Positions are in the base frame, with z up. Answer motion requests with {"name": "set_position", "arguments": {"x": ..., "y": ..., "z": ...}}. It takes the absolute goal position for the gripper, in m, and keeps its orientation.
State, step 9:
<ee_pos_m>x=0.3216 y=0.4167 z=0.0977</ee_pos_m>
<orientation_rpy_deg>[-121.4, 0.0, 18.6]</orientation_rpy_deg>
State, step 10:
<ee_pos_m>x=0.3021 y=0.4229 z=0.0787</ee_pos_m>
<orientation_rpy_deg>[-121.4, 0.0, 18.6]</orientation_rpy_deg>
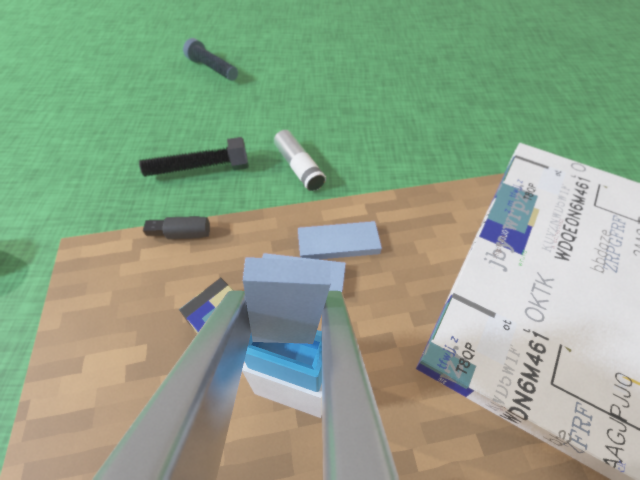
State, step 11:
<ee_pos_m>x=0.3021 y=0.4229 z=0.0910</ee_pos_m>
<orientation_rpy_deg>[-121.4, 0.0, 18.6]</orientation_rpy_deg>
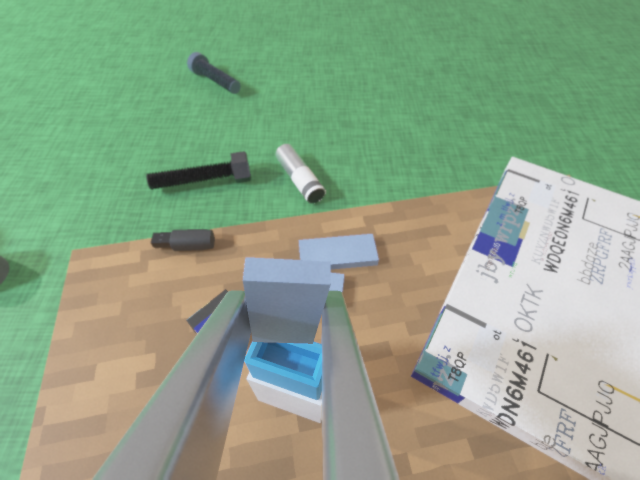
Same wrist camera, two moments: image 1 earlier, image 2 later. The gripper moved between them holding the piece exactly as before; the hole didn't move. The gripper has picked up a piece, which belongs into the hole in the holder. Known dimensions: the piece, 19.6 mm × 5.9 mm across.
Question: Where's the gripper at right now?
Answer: x=0.3021 y=0.4229 z=0.0910
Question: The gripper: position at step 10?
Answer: x=0.3021 y=0.4229 z=0.0787
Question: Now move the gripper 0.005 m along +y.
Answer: {"name": "set_position", "arguments": {"x": 0.3021, "y": 0.4279, "z": 0.0910}}
